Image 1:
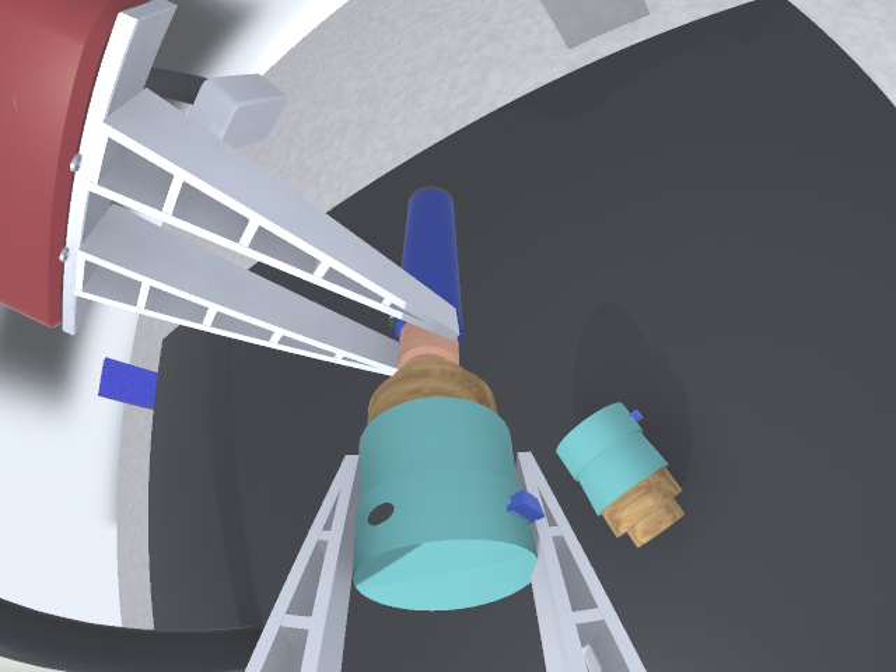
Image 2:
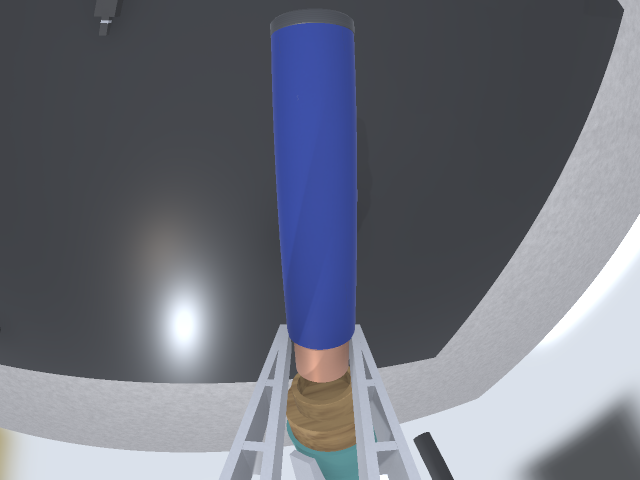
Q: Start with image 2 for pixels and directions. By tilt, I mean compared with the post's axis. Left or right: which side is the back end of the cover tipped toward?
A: Right
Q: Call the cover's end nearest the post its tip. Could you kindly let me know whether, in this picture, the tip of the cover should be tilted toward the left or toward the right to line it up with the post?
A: The tip should be tilted toward the right.
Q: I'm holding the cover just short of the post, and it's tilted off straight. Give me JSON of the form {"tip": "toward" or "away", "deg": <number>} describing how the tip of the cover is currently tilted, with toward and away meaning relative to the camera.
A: {"tip": "away", "deg": 2}
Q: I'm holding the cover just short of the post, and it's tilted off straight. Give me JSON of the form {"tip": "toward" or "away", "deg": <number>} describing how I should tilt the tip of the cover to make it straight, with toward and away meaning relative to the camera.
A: {"tip": "toward", "deg": 2}
